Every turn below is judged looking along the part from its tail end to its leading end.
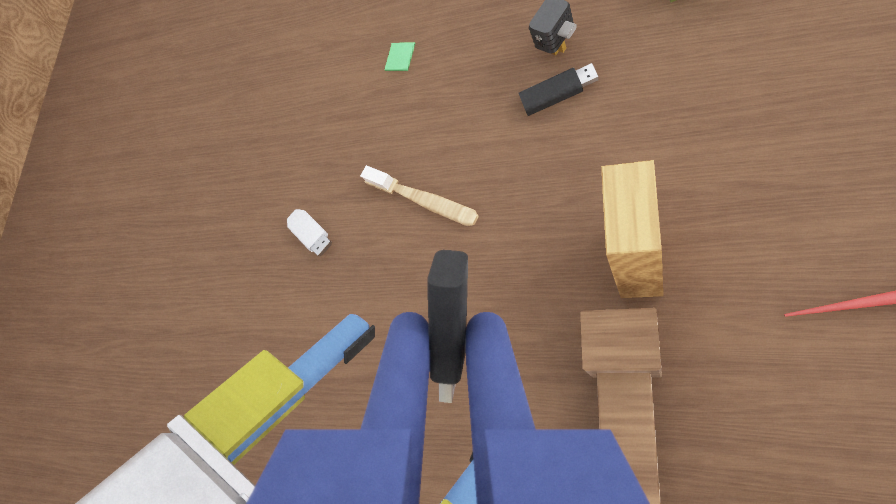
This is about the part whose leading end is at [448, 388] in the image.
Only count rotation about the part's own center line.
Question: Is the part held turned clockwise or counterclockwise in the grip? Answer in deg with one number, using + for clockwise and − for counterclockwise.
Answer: 9
